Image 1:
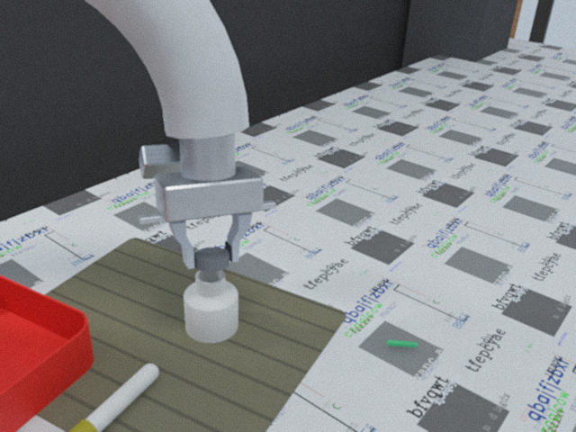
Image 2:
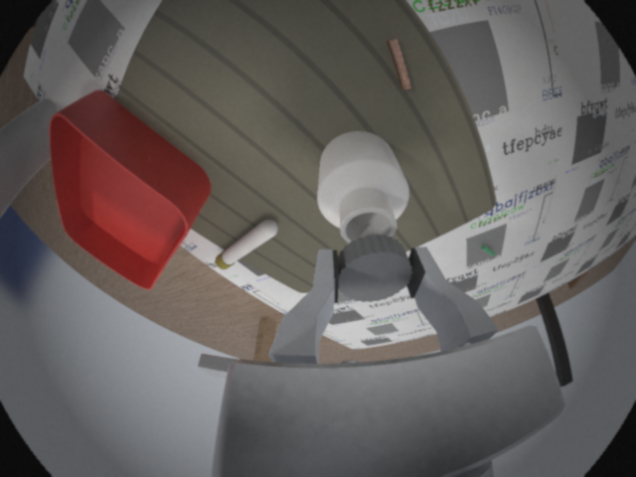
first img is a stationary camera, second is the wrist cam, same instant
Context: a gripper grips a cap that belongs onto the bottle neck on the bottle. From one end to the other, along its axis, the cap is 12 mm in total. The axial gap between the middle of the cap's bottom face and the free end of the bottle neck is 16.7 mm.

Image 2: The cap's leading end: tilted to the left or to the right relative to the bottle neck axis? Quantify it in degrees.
4.4° left
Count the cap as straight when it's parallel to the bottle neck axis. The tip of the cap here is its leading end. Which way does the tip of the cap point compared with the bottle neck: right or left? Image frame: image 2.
Left
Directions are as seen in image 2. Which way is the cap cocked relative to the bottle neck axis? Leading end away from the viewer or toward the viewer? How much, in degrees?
8.6° away
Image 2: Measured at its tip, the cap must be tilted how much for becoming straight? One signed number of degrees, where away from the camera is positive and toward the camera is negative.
-8.6°
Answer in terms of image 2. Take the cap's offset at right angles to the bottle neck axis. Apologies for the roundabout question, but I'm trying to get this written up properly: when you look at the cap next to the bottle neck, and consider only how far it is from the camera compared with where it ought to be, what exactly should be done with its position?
Move it closer to the camera
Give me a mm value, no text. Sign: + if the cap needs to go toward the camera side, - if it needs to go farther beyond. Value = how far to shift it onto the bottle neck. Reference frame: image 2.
5
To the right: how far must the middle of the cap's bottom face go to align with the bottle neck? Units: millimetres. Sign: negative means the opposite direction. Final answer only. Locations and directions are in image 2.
+1
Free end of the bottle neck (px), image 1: (210, 275)
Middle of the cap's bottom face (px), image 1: (211, 264)
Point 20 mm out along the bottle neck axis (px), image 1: (209, 258)
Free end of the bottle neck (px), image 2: (368, 229)
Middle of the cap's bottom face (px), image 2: (371, 262)
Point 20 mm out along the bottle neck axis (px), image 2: (373, 261)
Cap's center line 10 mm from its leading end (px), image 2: (374, 277)
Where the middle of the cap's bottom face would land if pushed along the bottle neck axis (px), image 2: (368, 236)
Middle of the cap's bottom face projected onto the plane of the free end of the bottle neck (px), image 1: (212, 278)
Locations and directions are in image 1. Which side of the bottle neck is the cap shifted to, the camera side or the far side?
The camera side, 5 mm.
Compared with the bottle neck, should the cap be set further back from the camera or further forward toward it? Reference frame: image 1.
Further back
